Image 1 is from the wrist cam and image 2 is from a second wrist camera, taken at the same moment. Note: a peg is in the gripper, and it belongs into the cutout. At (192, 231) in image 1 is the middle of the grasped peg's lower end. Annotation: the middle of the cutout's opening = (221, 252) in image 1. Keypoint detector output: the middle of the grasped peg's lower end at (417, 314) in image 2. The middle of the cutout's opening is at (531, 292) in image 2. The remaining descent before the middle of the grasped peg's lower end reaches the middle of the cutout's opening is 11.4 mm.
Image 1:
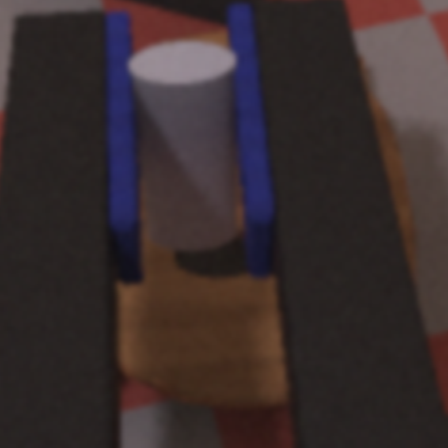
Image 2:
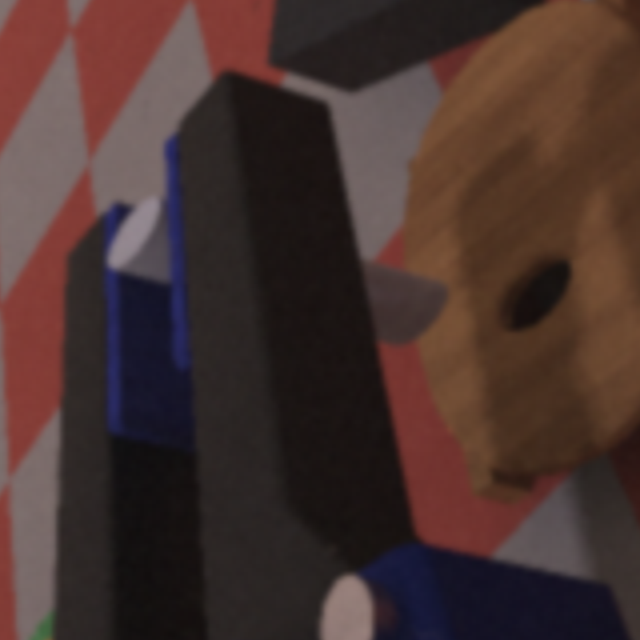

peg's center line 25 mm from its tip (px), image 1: (183, 87)
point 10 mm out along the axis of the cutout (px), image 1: (220, 204)
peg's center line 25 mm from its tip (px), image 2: (172, 244)
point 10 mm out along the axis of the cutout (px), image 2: (443, 266)
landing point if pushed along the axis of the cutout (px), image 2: (519, 343)
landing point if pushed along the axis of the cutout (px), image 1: (196, 285)
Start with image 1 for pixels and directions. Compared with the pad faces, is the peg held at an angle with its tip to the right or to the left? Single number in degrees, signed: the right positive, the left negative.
0
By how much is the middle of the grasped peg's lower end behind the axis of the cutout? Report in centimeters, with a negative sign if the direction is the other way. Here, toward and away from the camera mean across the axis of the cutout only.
-0.4
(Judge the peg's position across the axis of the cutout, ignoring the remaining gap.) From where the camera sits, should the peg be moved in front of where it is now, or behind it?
behind
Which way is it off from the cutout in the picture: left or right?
Left
